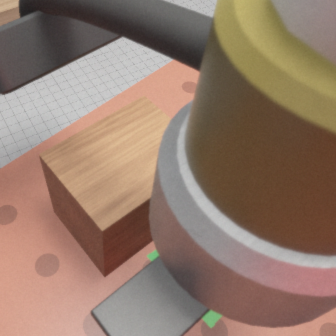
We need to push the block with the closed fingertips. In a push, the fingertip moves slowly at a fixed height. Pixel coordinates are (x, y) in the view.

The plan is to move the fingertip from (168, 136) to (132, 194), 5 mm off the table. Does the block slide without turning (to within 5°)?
Yes
